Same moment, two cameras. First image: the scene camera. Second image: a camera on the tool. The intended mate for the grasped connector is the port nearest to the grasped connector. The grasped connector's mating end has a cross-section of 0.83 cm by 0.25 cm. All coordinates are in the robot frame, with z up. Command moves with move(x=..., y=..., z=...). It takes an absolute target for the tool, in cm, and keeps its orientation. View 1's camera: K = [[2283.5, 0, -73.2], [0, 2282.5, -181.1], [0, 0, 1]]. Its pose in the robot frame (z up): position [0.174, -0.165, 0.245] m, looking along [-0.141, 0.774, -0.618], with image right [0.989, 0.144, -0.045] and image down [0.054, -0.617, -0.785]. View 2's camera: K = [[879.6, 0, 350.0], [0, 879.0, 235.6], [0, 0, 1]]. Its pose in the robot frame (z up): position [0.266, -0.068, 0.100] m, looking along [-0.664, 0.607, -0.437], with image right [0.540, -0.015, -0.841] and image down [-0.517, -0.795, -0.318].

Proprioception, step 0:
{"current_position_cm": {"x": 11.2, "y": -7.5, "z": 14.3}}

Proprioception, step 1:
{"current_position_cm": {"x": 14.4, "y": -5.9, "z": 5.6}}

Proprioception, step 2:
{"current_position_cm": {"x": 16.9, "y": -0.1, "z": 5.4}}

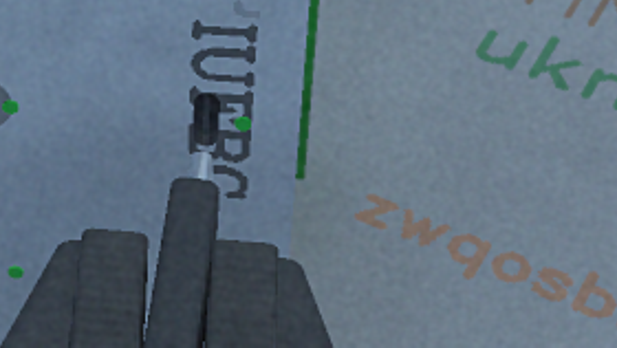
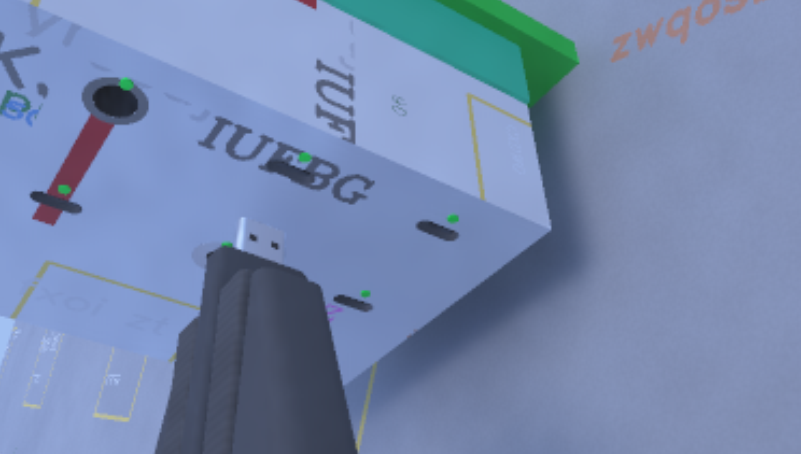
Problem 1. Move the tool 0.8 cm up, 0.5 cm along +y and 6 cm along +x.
move(x=22.9, y=0.4, z=6.2)

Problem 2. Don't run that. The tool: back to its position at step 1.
move(x=14.4, y=-5.9, z=5.6)

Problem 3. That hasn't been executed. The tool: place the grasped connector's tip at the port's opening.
move(x=16.9, y=1.2, z=4.9)
